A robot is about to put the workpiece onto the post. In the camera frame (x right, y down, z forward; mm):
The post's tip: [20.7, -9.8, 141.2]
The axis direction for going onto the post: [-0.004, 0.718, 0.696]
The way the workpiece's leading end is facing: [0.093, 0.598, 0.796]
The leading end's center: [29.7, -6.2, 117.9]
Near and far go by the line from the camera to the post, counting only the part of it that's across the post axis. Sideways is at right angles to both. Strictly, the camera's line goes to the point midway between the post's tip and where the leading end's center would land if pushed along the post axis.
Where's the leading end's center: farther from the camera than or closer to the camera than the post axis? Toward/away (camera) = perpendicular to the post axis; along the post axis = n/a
Closer
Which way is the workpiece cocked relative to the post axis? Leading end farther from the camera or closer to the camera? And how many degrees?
Farther, 10.1 degrees
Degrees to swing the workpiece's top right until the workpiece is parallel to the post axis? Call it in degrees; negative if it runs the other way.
3.1
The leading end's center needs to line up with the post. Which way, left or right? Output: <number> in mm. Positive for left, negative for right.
14
